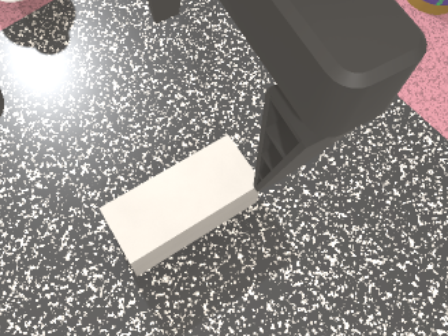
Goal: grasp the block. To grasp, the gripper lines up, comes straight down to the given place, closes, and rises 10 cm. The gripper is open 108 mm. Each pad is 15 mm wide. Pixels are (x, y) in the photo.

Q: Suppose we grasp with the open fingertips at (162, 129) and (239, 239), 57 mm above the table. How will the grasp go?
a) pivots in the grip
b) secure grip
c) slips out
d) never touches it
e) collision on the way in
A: d
